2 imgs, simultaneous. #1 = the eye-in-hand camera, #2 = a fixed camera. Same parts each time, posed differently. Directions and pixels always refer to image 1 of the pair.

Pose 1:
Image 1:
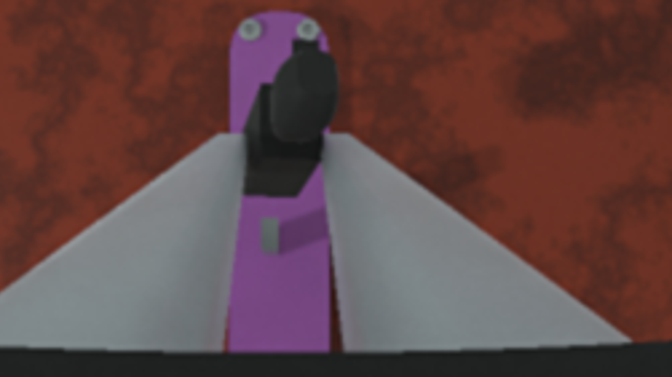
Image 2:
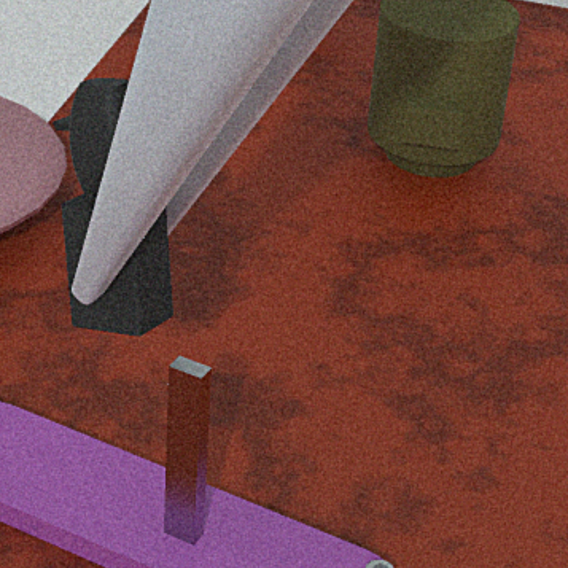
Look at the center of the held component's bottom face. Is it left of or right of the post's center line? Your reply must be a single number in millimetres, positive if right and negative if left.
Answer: 0.1
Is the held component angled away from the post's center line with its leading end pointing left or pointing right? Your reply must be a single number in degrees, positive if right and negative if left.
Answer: -11
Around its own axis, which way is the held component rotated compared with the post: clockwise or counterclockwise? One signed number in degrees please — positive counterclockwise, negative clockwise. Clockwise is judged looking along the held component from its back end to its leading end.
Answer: 0
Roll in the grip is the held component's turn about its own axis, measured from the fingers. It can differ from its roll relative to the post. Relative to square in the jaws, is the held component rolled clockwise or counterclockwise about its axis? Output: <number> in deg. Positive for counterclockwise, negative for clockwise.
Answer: 1
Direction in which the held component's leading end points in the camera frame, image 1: [-0.19, 0.35, 0.92]

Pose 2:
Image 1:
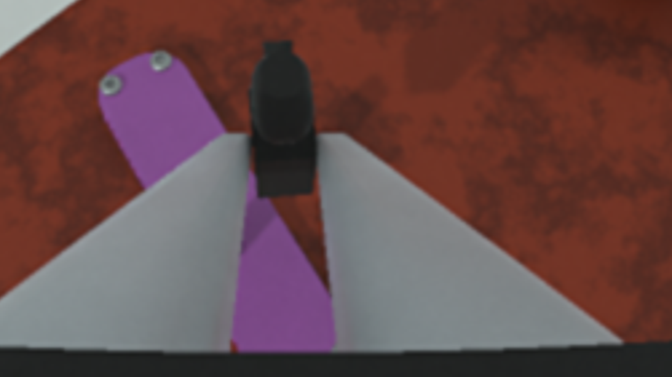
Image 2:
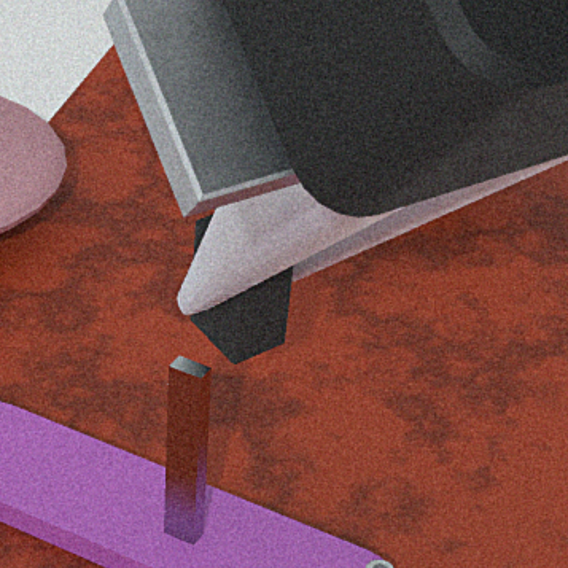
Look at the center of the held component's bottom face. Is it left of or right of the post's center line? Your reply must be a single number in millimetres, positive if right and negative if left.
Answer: 12.1
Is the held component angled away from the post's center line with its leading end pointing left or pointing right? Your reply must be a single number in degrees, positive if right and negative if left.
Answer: 2
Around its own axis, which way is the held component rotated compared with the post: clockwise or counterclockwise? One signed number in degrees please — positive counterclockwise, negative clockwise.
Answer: -26
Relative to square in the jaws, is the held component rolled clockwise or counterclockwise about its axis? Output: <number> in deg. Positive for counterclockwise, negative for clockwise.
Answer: 5
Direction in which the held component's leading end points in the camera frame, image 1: [0.00, 0.34, 0.94]

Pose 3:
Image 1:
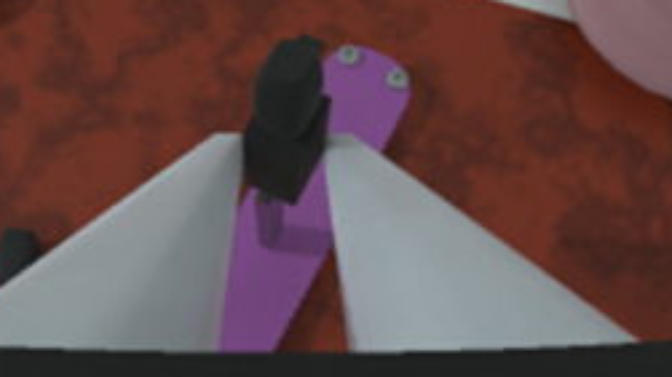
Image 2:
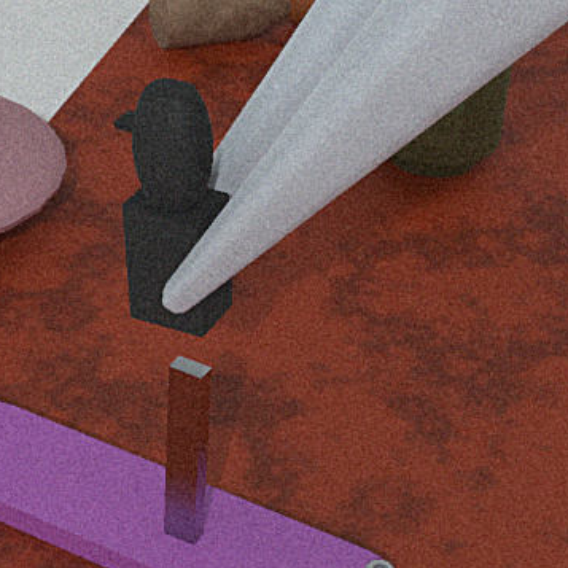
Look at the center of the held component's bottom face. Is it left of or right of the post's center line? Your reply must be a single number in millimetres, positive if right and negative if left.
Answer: 3.7
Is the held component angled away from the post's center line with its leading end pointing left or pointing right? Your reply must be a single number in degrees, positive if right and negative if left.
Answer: -1
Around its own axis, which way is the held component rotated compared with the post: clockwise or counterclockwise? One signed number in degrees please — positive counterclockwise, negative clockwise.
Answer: 2
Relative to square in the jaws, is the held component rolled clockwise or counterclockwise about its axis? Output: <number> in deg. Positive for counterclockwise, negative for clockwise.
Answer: -27
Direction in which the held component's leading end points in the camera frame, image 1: [-0.02, 0.41, 0.91]
